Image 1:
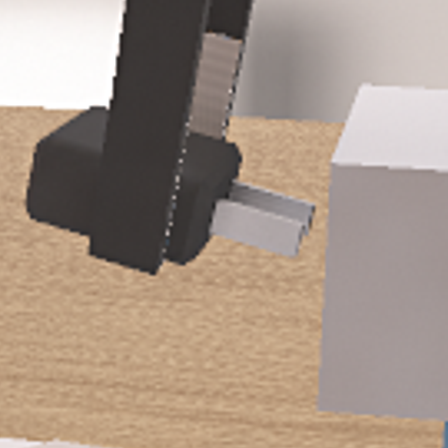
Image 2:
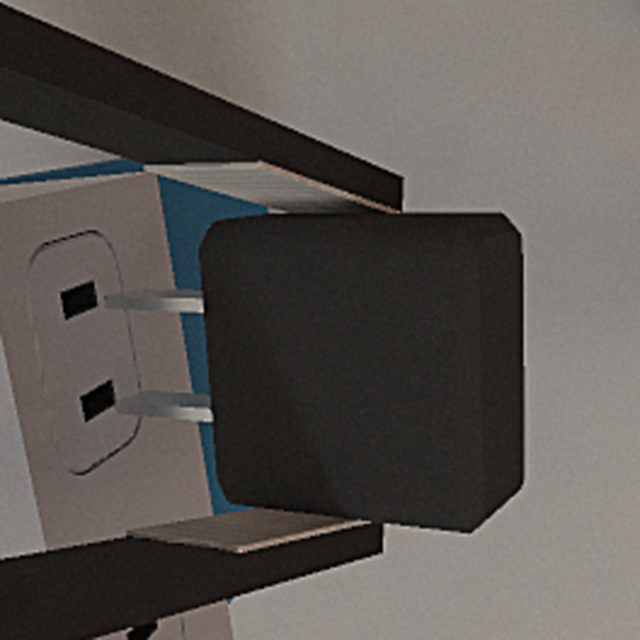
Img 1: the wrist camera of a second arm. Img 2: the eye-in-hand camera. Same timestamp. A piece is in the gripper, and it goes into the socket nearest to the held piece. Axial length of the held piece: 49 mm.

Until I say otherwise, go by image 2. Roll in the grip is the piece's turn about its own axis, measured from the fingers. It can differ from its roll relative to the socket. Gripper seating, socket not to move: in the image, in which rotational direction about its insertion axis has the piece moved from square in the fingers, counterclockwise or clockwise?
Counterclockwise
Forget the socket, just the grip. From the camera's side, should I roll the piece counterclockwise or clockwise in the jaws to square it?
clockwise
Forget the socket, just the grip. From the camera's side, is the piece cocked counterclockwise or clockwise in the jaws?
counterclockwise
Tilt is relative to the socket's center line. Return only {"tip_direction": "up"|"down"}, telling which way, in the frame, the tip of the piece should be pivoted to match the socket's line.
{"tip_direction": "down"}
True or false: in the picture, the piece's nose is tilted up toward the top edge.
True
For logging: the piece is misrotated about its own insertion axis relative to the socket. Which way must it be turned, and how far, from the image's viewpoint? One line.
counterclockwise 4 degrees
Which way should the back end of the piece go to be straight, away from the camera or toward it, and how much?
Away from the camera, 11 degrees.
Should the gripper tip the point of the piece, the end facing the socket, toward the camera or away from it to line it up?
Toward the camera
